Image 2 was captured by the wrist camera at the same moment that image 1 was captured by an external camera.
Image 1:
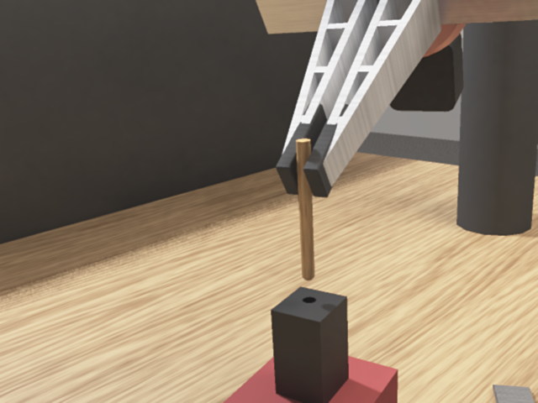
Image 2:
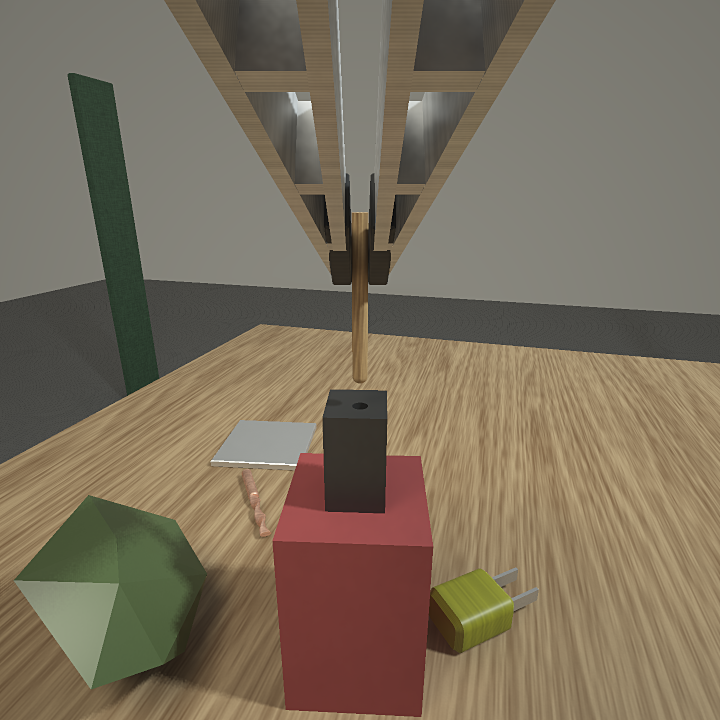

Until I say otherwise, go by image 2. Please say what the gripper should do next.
It's lined up and straight, so push it straight in.
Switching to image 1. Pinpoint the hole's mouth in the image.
(309, 300)
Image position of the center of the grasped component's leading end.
(308, 280)
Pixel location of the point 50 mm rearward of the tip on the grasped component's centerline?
(303, 145)
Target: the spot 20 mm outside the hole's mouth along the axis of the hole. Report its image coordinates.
(307, 249)
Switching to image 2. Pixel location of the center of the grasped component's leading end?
(359, 382)
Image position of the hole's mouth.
(360, 406)
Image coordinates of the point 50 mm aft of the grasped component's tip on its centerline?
(359, 219)
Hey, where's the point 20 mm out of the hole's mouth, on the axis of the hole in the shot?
(360, 347)
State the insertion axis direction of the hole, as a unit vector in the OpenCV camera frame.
[0.00, 0.94, 0.34]
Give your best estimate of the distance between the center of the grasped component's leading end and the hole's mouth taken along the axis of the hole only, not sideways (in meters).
0.008 m
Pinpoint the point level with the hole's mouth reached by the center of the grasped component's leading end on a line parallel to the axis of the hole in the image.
(359, 405)
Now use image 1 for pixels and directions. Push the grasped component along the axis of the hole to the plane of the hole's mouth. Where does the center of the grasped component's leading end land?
(309, 300)
